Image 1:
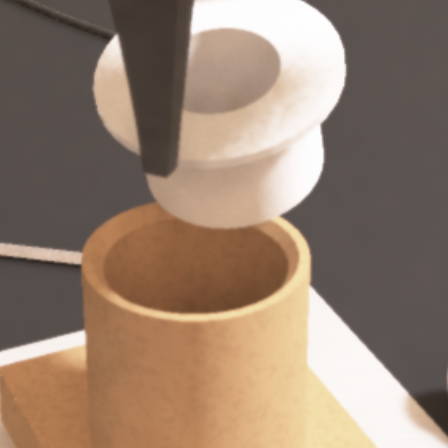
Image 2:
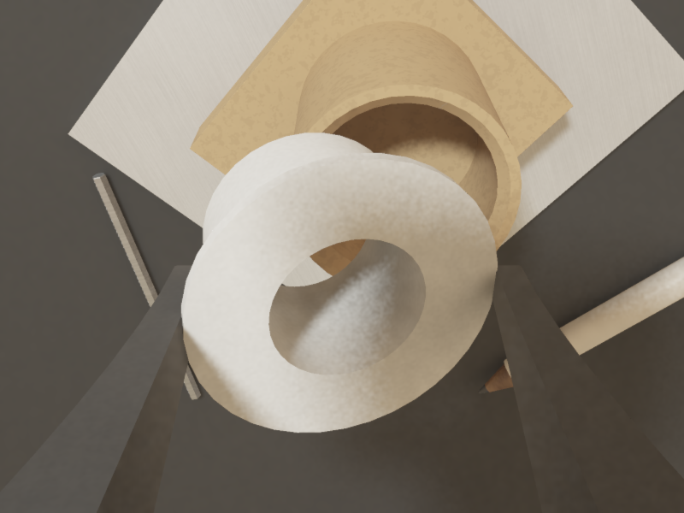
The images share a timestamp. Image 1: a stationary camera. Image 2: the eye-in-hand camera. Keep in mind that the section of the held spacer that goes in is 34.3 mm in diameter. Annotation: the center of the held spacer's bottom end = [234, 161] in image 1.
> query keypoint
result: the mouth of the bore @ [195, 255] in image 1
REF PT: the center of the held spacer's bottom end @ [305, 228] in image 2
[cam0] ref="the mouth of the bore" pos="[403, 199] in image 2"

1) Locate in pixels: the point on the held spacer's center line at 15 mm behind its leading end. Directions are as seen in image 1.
[224, 105]
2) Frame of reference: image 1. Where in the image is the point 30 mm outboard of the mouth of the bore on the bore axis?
[193, 113]
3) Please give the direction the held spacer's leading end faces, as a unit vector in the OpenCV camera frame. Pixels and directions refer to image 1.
[0.15, 0.71, 0.69]
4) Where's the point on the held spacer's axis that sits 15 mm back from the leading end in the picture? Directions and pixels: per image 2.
[330, 275]
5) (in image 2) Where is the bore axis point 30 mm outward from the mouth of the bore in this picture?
[416, 294]
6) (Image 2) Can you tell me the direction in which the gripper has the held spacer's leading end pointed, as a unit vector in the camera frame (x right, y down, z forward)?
[-0.31, -0.52, 0.80]
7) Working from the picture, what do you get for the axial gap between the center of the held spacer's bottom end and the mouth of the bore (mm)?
11.4
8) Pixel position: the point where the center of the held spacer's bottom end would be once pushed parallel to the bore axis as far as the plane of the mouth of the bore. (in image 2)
[308, 197]
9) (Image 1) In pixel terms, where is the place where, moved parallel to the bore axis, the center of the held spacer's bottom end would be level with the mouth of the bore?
[234, 212]
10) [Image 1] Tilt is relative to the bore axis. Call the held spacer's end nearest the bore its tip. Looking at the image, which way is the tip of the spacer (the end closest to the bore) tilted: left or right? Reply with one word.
right
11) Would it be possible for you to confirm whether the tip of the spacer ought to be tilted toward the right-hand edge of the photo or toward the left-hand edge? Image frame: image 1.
It ought to be tilted toward the left-hand edge.
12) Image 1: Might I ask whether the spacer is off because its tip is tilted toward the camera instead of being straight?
No
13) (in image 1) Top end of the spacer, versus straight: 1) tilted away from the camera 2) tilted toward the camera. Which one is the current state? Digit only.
2
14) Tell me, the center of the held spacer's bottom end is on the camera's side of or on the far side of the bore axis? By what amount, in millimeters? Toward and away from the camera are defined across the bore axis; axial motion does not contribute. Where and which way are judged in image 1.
15.6 mm to the far side
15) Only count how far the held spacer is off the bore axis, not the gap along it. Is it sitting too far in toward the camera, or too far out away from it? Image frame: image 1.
Too far out away from it
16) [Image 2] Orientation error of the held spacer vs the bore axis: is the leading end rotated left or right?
left
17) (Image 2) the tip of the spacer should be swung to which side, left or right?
right
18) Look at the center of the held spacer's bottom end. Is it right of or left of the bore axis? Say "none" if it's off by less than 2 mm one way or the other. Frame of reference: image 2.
left
